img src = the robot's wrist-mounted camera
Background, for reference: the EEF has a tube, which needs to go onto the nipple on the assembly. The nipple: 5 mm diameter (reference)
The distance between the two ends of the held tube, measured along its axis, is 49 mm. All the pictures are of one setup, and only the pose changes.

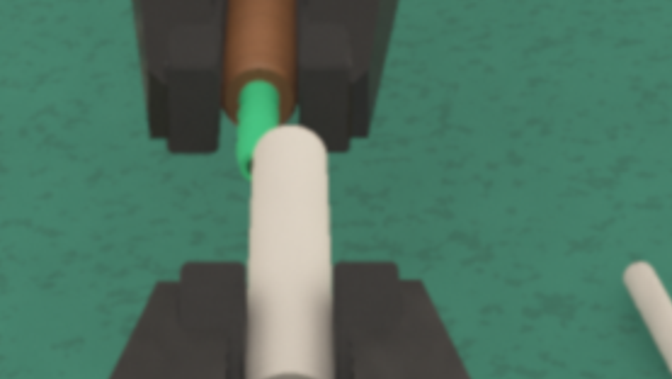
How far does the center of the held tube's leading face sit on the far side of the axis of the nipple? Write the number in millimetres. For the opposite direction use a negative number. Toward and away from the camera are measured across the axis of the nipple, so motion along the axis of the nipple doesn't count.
-1.4

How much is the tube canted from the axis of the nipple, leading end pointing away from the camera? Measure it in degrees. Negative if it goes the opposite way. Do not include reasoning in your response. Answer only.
-1
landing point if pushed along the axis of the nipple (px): [289, 156]
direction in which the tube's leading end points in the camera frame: [0.00, -0.42, 0.91]

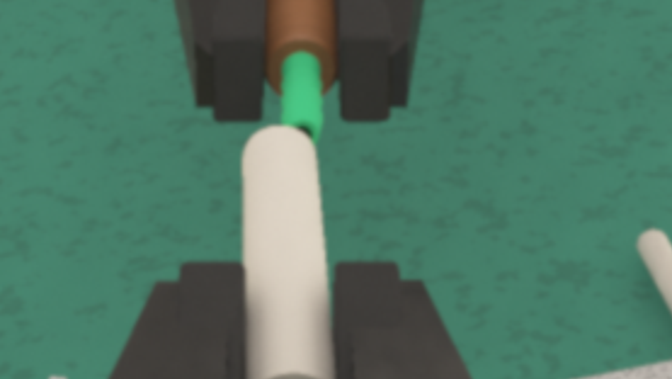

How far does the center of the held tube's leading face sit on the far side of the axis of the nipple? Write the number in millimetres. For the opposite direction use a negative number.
-1.5

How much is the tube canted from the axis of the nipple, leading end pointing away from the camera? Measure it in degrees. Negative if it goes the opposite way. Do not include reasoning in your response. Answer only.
0
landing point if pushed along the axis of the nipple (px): [279, 124]
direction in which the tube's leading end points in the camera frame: [-0.03, -0.42, 0.91]

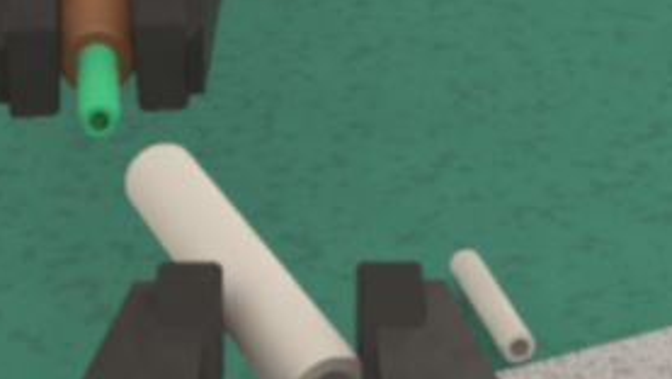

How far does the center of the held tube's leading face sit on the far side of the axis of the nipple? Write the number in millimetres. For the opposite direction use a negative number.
2.7

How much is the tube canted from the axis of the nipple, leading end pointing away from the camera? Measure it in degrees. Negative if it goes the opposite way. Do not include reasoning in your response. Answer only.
-1
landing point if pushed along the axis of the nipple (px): [155, 137]
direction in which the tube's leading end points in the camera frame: [-0.38, -0.35, 0.85]

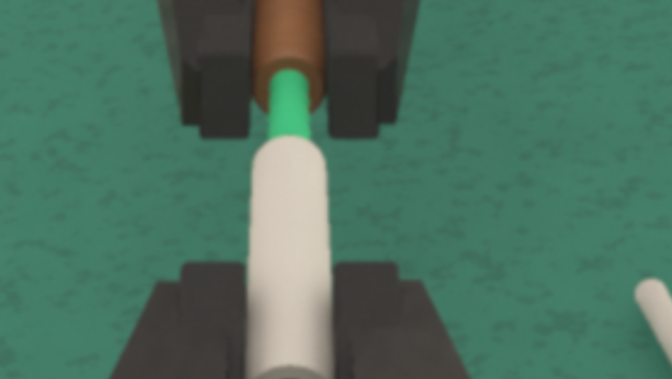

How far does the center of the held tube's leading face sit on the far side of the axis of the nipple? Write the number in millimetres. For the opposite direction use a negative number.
0.0

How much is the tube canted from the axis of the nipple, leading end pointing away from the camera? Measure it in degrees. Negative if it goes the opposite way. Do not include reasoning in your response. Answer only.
0
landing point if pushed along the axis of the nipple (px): [289, 149]
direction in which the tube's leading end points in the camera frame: [-0.01, -0.38, 0.92]

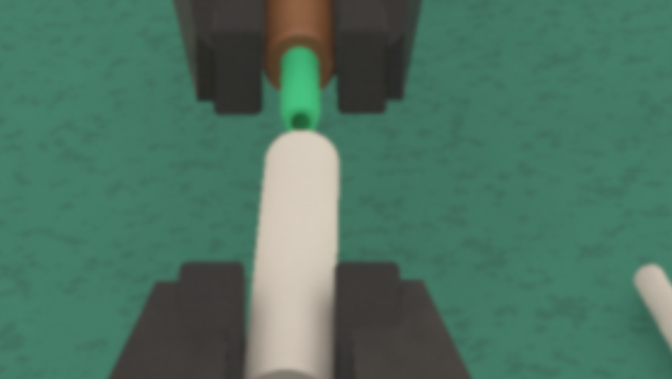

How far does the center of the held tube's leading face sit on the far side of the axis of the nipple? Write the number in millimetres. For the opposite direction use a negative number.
-1.1

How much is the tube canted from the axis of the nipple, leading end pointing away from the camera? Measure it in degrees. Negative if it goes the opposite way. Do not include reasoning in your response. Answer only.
-1
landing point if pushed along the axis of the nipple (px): [301, 113]
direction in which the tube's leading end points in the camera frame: [0.03, -0.40, 0.92]

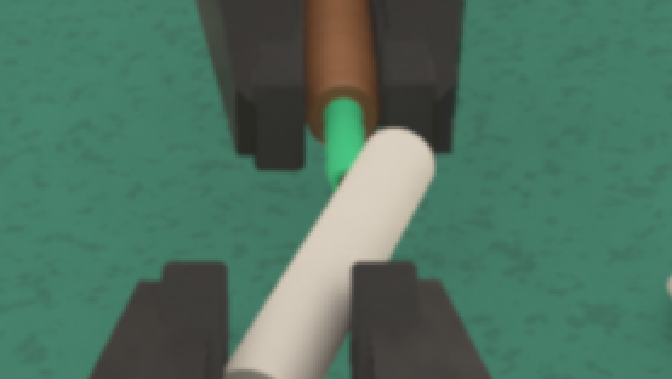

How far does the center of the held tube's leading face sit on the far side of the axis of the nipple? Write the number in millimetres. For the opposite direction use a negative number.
-4.3

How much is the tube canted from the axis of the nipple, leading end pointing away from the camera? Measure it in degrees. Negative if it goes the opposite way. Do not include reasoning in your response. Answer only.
0
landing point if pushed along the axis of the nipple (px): [397, 145]
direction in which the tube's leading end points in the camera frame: [0.32, -0.41, 0.86]
